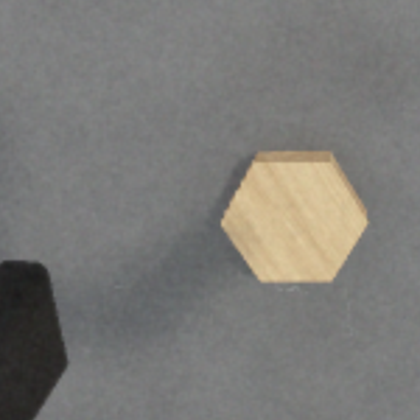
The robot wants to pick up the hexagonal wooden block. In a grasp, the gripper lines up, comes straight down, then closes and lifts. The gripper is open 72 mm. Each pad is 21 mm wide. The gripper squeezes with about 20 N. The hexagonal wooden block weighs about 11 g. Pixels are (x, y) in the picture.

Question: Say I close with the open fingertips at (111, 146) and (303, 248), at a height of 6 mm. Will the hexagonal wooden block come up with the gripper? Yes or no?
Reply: No
